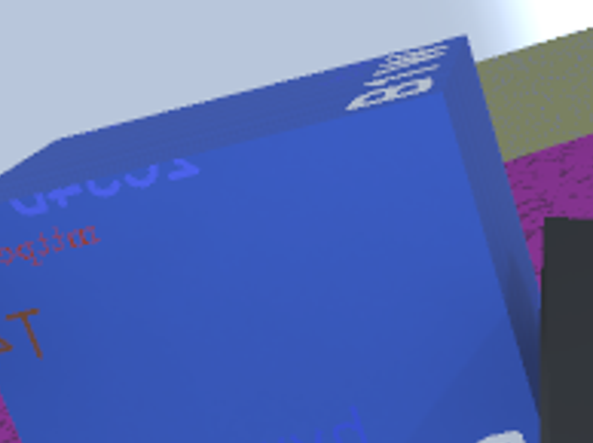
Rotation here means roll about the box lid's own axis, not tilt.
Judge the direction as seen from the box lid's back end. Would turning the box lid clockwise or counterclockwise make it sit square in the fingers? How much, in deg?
clockwise, 16°

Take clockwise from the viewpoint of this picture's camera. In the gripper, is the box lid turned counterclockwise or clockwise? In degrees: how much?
counterclockwise, 16°

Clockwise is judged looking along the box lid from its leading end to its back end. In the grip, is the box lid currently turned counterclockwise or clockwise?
clockwise
